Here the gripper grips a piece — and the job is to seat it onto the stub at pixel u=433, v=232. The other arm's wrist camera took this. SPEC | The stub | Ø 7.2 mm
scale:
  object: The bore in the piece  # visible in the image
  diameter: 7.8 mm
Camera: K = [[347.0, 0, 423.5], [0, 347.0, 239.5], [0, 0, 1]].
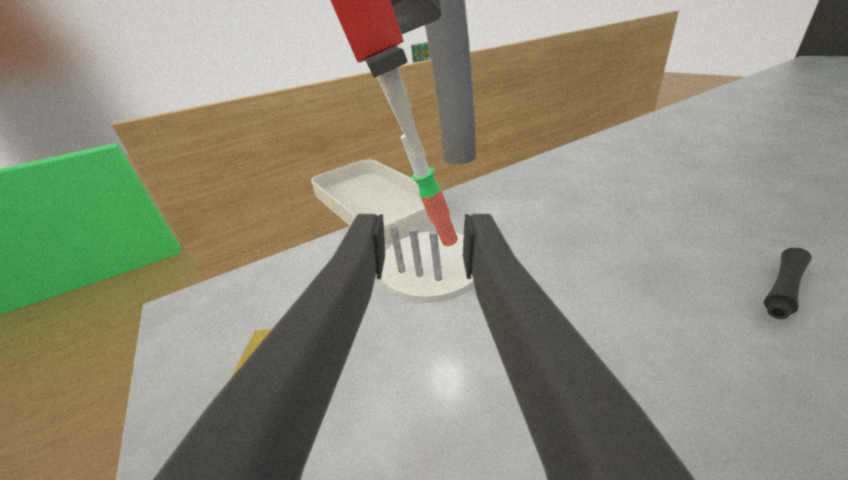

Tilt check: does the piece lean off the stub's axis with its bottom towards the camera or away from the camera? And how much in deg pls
Away, 1°

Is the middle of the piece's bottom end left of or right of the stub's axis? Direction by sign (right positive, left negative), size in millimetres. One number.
12.7

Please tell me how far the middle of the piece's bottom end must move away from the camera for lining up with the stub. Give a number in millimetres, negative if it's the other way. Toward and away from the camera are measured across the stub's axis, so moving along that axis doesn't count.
20.1

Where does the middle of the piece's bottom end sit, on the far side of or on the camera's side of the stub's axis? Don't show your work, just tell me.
Camera's side

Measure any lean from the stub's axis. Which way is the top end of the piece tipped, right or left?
It's tipped left.

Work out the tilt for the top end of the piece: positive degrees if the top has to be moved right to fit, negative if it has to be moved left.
+14°
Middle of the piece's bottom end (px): (450, 241)
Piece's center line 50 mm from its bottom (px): (427, 186)
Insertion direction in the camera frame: [0.11, 0.83, 0.55]
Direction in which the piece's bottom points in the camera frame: [0.35, 0.77, 0.54]
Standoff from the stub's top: 2.9 mm
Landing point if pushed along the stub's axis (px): (450, 244)
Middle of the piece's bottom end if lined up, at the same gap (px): (432, 229)
